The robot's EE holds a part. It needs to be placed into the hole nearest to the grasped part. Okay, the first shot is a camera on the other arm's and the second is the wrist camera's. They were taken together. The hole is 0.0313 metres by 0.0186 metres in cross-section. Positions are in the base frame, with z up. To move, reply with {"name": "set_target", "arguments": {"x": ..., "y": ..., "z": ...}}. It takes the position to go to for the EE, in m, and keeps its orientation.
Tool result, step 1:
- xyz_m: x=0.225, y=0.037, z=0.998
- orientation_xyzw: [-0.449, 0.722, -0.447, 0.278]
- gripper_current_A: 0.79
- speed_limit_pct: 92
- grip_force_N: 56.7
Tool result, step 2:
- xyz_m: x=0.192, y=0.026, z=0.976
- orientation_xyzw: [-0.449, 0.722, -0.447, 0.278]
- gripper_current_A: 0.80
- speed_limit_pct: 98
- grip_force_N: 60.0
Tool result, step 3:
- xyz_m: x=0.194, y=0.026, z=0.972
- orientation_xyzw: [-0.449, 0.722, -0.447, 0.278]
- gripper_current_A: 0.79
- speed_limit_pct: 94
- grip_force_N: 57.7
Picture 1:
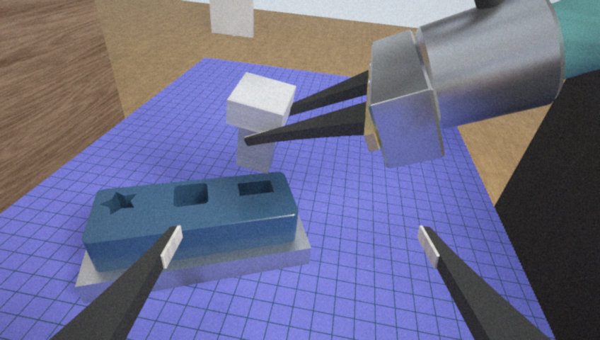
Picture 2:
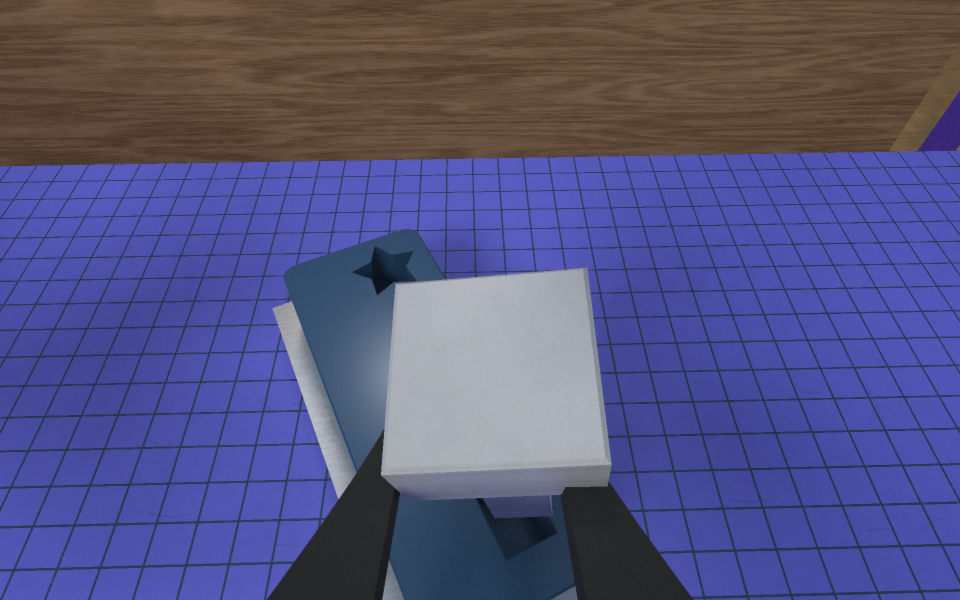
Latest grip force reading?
57.7 N
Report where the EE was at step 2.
x=0.192, y=0.026, z=0.976
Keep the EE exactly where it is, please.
{"name": "set_target", "arguments": {"x": 0.194, "y": 0.026, "z": 0.972}}
